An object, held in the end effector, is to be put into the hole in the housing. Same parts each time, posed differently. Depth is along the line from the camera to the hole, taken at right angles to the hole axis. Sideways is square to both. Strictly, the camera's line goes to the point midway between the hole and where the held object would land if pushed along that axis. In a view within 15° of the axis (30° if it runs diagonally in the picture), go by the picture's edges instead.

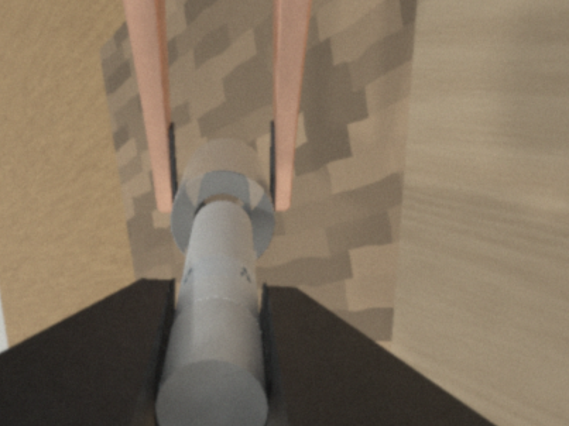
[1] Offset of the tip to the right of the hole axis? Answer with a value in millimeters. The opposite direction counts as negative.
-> 0.0
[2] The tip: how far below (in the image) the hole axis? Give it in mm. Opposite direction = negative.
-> 0.0
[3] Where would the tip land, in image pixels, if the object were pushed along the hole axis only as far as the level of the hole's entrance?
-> [222, 222]

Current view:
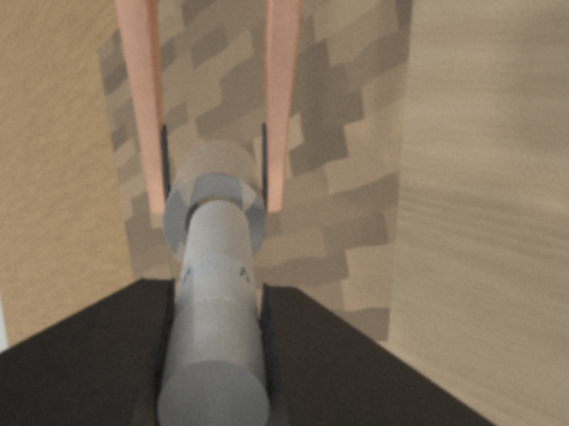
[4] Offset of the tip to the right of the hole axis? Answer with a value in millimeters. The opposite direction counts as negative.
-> 1.6
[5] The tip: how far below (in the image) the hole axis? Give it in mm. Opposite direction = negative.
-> -1.1
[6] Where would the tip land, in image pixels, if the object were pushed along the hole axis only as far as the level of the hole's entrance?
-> [219, 220]

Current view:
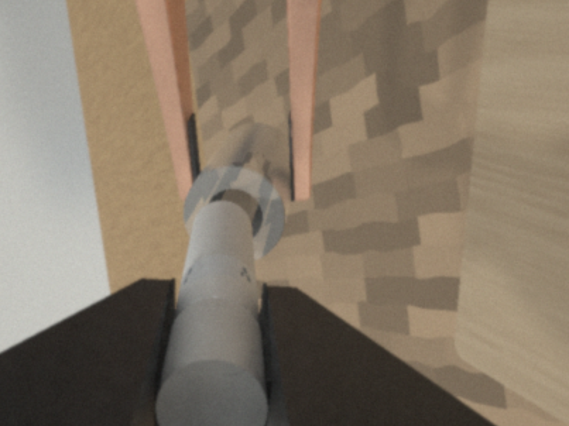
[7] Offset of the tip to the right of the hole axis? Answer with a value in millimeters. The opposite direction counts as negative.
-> -1.7
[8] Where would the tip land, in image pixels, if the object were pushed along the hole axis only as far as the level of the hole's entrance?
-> [228, 216]

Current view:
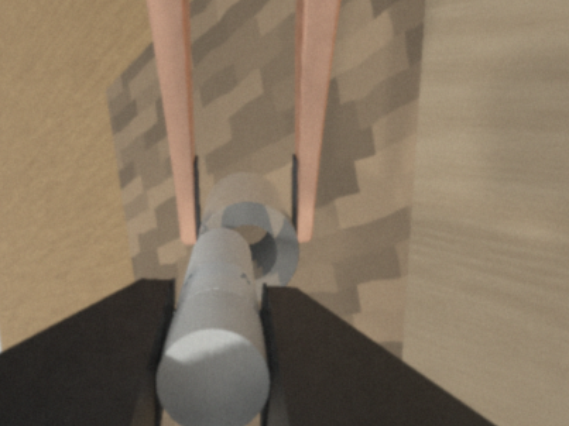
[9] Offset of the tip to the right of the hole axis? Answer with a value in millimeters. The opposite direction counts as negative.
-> -7.7
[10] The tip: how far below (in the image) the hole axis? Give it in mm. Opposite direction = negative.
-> -1.1
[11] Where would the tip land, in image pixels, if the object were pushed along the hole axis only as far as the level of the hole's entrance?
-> [221, 249]

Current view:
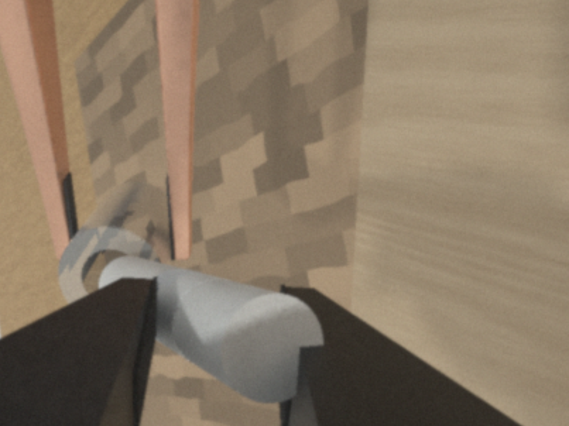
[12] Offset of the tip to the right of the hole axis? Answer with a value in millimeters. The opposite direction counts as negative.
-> 5.2
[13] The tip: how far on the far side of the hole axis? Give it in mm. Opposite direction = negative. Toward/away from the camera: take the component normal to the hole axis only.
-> -3.0
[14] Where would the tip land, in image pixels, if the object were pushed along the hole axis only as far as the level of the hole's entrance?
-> [131, 276]

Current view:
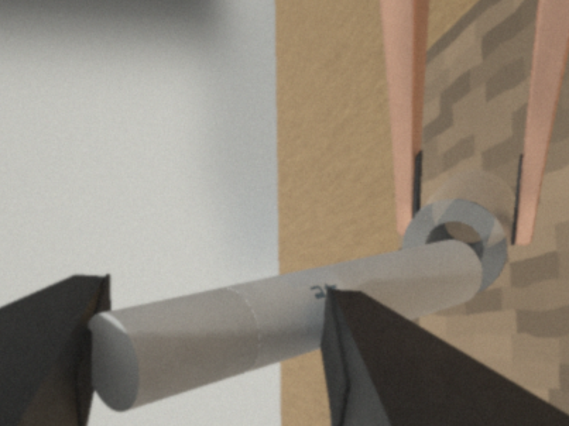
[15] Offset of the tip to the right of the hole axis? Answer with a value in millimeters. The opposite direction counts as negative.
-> 3.8
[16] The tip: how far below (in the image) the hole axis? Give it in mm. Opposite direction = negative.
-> -2.0
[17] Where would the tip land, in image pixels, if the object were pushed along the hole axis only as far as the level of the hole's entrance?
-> [467, 244]

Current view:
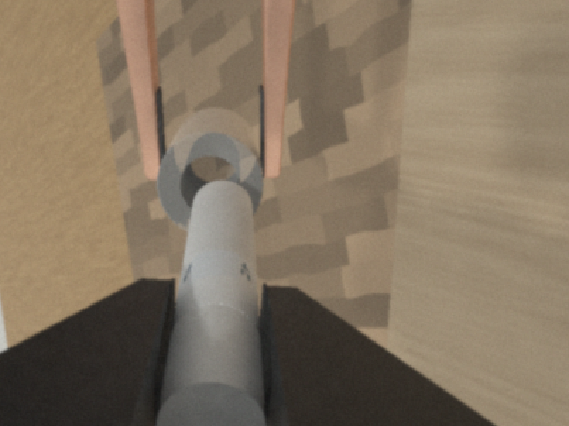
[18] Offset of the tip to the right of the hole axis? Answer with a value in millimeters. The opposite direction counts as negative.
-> 3.5
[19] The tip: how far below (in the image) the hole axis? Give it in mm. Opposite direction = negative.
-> 4.8
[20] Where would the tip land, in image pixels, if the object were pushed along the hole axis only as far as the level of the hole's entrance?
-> [222, 202]

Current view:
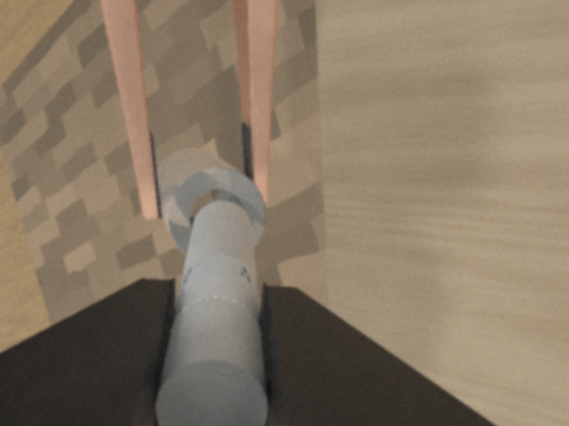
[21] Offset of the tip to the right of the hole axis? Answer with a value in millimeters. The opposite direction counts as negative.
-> -1.6
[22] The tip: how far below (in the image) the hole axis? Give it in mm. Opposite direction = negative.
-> -0.2
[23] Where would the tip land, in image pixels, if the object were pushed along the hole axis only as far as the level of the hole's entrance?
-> [212, 216]
